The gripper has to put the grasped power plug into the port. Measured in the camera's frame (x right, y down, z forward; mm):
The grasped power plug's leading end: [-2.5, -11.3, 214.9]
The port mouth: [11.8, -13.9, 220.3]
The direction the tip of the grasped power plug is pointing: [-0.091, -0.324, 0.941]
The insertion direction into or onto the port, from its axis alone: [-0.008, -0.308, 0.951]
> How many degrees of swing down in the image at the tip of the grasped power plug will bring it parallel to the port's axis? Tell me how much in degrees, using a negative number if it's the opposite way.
1

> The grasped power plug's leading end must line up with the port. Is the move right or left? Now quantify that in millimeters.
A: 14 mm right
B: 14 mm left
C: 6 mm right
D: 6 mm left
A

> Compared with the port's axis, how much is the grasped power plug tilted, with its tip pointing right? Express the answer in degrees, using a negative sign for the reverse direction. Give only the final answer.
-5
